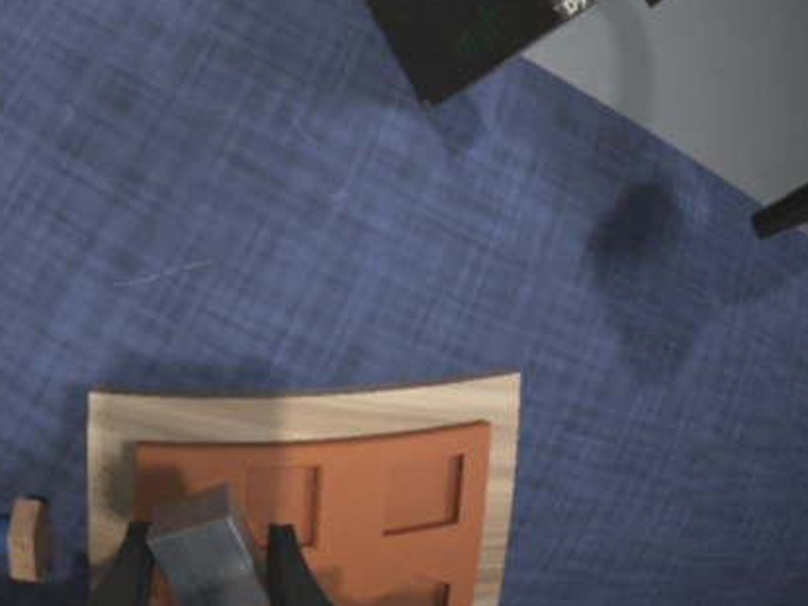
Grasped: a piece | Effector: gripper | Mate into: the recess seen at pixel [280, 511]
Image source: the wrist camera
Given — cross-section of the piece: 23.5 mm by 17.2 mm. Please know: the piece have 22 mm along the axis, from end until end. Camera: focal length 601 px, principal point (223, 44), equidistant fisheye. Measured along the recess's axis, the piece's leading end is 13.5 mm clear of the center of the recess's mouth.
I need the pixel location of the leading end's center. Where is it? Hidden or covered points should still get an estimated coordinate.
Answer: (211, 534)

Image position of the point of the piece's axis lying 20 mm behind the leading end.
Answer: (210, 572)

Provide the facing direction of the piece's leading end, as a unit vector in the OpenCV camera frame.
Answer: [-0.01, 0.37, 0.93]

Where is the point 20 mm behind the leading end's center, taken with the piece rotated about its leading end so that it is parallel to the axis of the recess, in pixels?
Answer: (217, 574)

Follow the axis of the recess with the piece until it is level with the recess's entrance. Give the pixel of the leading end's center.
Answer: (208, 512)

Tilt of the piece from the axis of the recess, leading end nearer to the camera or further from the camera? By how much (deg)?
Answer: further, 2.6 deg

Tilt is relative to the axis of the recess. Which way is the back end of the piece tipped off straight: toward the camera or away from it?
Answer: The back end is tipped toward the camera.

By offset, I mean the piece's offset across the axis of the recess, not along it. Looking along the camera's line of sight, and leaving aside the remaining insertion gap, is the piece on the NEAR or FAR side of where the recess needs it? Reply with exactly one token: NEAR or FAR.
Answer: NEAR

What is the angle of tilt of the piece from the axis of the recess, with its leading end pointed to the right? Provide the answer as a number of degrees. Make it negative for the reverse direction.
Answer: 3.1

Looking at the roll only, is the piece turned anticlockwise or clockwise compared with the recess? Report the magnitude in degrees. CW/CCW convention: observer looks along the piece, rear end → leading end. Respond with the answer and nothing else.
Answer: anticlockwise, 23.6 deg

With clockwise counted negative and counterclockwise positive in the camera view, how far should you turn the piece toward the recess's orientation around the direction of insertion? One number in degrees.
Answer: -23.6°

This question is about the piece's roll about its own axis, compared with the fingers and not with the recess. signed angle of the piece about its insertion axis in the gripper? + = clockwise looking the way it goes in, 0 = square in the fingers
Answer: -23.3°

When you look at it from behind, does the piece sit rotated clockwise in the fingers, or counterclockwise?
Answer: counterclockwise

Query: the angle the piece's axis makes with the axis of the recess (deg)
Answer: 4.0 deg
